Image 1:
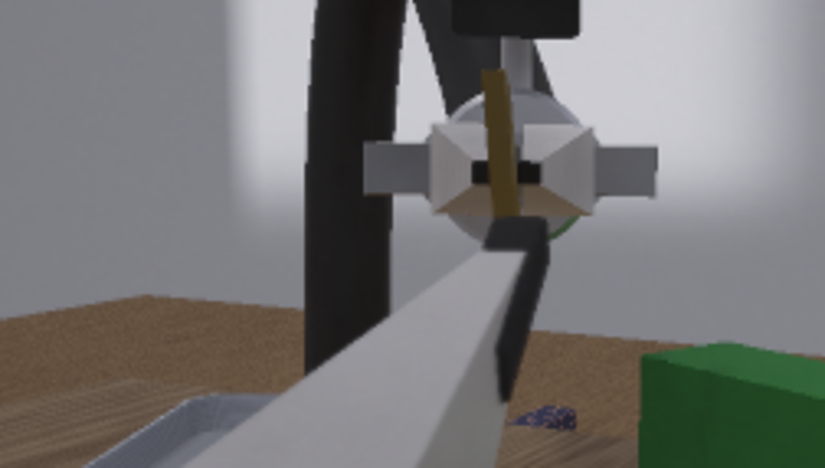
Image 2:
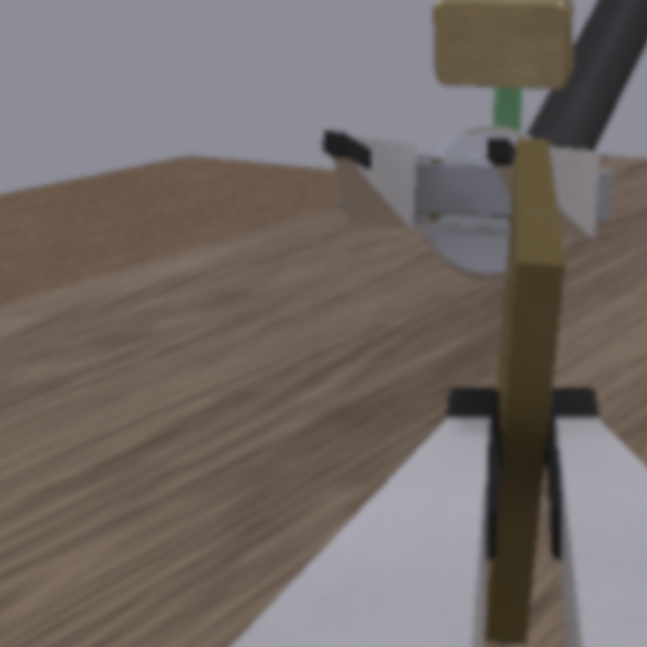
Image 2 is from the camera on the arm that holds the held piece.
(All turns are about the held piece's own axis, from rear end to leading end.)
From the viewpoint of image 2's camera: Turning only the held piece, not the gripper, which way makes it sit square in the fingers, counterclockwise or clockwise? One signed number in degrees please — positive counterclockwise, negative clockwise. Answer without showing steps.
5
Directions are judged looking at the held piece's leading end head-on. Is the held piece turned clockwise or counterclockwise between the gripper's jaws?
counterclockwise
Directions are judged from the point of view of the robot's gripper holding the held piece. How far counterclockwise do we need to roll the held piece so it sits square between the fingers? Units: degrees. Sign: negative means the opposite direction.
5
